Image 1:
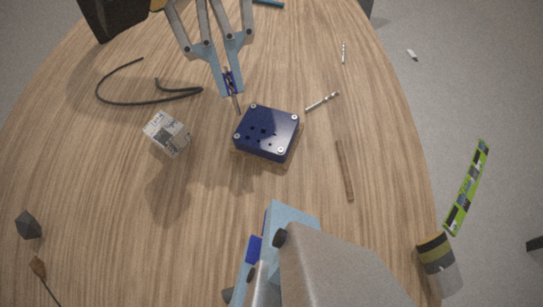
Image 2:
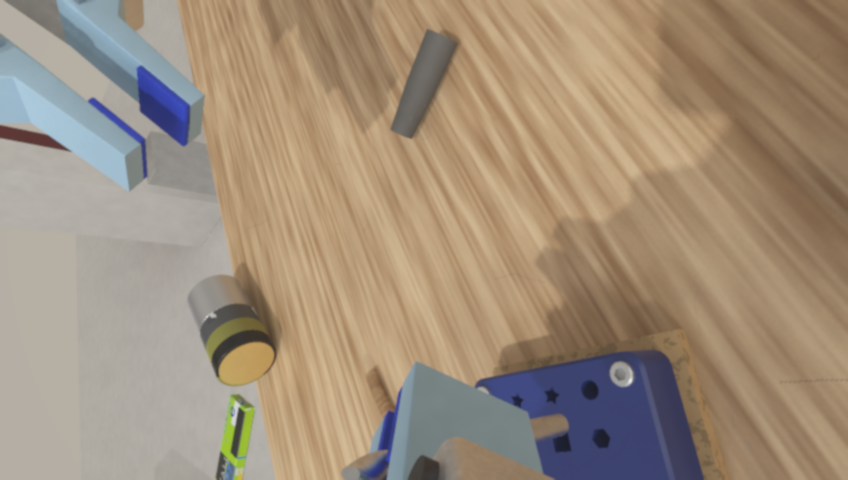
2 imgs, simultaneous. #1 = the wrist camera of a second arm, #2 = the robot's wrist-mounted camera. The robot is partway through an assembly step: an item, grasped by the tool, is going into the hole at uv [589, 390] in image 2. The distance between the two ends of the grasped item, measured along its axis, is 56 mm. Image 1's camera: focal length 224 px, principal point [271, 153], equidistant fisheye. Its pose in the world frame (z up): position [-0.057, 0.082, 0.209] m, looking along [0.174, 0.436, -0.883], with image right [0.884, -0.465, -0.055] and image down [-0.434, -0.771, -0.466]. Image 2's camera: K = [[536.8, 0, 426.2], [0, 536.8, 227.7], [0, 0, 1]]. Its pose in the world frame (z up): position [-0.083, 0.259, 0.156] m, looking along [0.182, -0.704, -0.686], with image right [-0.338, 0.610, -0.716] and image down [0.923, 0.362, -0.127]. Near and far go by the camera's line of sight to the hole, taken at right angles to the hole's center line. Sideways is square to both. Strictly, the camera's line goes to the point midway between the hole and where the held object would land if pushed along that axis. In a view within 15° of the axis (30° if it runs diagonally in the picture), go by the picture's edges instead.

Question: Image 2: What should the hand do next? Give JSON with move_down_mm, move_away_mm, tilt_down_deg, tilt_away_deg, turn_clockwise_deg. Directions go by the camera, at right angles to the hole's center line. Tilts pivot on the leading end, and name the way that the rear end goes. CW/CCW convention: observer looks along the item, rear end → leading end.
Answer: {"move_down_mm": -6.3, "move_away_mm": 6.7, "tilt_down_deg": 0, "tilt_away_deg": 1, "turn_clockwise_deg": 0}
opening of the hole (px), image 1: [247, 137]
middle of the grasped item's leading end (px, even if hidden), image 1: [238, 114]
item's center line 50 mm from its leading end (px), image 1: [227, 73]
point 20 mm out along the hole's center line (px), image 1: [244, 126]
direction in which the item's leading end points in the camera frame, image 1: [0.06, 0.47, 0.88]
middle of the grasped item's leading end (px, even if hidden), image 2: [560, 424]
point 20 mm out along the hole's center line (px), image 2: [547, 396]
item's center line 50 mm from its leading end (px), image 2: [383, 465]
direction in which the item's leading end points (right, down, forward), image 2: [0.71, 0.13, 0.69]
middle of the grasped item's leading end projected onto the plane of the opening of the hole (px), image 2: [620, 410]
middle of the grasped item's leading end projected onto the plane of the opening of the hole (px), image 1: [243, 130]
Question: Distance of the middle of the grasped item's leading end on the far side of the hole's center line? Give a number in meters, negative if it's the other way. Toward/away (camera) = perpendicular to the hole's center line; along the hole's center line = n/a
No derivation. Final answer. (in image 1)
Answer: 0.009
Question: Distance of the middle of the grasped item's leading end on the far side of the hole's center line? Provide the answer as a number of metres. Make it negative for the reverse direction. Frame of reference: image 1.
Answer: 0.009
